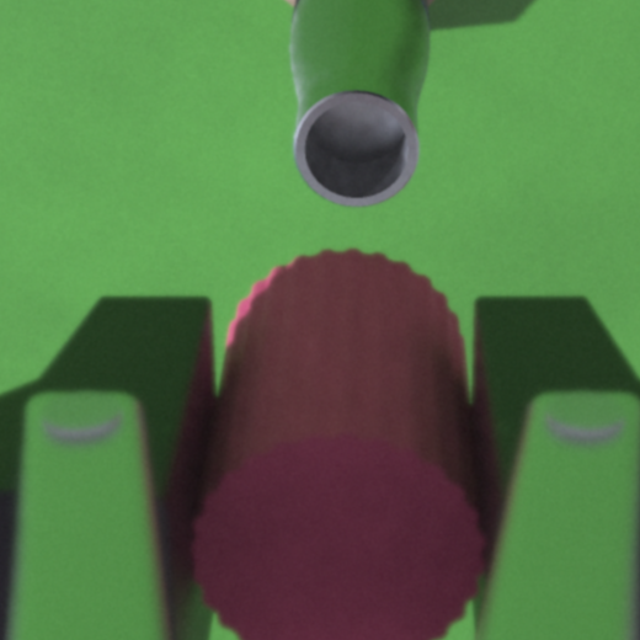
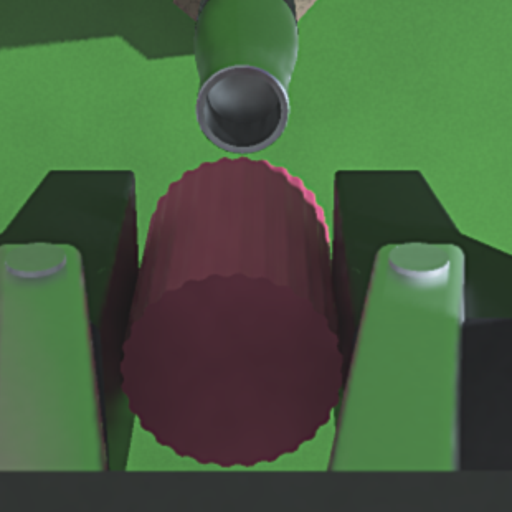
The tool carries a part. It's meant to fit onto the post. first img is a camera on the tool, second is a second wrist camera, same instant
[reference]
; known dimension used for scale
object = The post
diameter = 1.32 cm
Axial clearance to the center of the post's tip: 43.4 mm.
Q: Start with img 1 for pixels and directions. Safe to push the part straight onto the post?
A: Yes. It's lined up and straight, so guide it straight on.
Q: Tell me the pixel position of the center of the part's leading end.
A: (345, 355)
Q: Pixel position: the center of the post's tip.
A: (356, 150)
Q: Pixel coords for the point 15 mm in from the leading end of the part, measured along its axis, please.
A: (341, 458)
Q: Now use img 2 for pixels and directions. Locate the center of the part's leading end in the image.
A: (238, 240)
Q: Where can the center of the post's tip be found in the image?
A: (242, 110)
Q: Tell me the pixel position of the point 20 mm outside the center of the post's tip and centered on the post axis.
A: (240, 162)
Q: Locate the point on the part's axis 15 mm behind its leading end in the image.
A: (235, 307)
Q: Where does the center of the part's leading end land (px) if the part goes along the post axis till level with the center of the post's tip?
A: (244, 109)
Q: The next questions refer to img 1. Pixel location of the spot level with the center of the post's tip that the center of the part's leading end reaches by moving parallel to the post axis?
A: (354, 152)
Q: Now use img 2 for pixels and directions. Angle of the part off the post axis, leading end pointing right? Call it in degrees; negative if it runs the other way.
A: 0
